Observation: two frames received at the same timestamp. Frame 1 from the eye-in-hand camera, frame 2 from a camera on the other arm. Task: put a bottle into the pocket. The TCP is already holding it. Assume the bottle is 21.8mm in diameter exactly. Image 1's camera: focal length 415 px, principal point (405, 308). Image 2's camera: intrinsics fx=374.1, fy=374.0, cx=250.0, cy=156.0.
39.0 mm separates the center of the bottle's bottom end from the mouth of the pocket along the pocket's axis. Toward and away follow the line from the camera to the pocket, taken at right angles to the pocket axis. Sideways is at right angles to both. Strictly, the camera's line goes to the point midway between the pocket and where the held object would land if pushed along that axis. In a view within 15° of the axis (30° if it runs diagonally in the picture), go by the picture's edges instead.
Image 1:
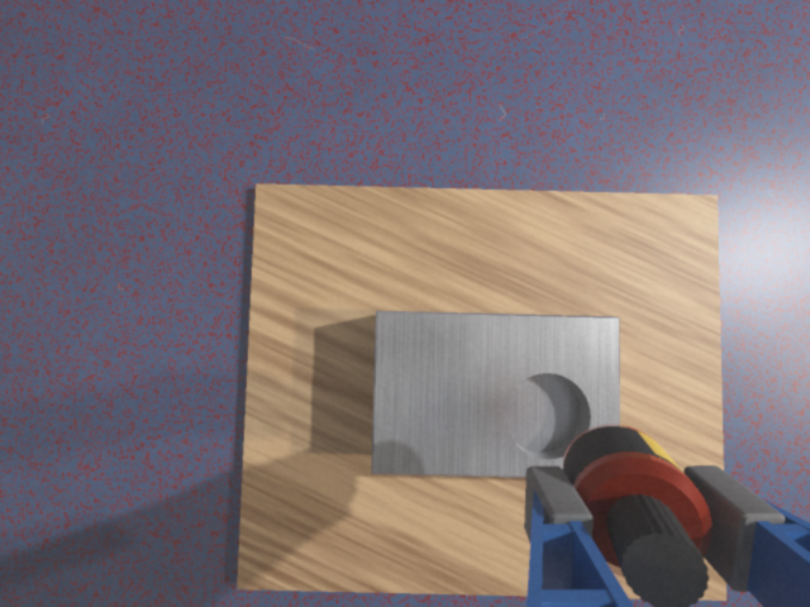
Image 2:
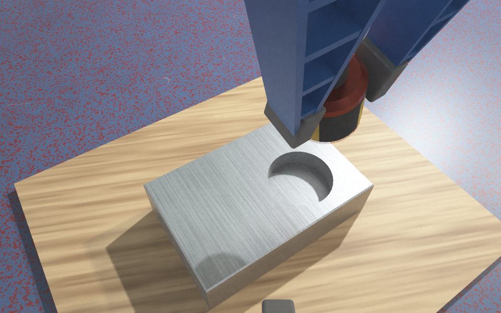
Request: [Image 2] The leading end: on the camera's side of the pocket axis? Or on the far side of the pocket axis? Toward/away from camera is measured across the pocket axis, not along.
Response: camera's side
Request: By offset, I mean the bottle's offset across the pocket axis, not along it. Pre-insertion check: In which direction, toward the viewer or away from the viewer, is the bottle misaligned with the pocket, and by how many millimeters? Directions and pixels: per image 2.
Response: Toward the viewer, 2 mm
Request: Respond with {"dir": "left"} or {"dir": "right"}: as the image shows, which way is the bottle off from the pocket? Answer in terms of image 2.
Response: {"dir": "right"}
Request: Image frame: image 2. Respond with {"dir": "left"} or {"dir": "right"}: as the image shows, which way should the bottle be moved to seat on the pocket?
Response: {"dir": "left"}
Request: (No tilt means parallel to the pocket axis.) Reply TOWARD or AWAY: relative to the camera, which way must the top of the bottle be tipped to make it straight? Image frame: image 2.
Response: AWAY
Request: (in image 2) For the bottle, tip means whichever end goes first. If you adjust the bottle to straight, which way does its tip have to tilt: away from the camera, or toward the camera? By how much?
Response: Toward the camera, 16 degrees
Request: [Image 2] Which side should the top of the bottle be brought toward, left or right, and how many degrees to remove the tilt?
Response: Right, 6°
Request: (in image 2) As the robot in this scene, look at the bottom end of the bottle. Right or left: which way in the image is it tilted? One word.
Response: right
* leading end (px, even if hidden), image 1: (613, 470)
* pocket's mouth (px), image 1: (548, 415)
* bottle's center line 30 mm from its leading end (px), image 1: (653, 549)
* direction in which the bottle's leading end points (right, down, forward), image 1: [0.28, -0.03, 0.96]
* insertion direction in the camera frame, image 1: [0.00, 0.06, 1.00]
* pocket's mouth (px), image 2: (300, 177)
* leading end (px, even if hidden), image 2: (325, 116)
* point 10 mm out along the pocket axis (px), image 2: (303, 162)
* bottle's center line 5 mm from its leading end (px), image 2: (325, 108)
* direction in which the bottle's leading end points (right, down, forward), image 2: [0.17, 0.40, 0.90]
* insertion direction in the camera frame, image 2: [-0.02, 0.61, 0.79]
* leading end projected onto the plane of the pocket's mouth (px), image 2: (308, 183)
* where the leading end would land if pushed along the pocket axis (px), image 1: (551, 429)
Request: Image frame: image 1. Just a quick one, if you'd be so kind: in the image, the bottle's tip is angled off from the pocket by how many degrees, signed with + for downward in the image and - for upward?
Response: -13°
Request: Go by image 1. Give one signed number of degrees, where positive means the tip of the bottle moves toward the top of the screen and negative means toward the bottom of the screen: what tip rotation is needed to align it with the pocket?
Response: -13
